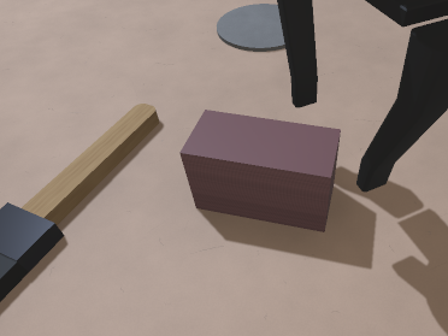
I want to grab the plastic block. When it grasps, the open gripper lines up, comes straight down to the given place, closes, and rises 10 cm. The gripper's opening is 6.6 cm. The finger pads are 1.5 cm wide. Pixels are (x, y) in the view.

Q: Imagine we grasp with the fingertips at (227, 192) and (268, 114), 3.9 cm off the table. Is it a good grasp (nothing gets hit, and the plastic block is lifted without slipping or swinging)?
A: Yes
